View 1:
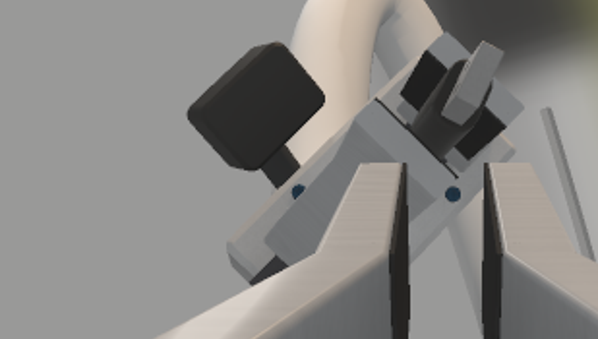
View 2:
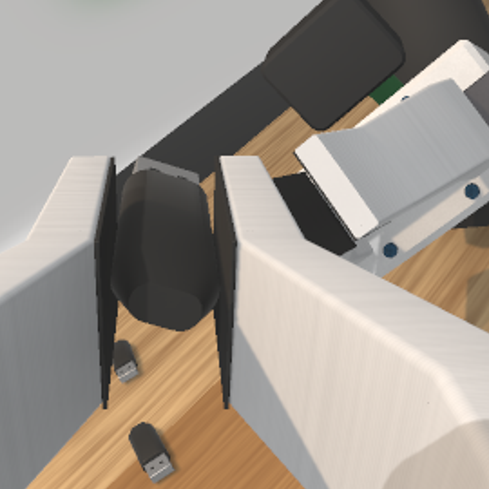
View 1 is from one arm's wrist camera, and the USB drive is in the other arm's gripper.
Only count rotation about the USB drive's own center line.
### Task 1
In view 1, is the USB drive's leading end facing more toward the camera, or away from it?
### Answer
toward

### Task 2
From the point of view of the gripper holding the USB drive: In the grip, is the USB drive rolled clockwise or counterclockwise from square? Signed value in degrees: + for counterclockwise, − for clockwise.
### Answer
-18
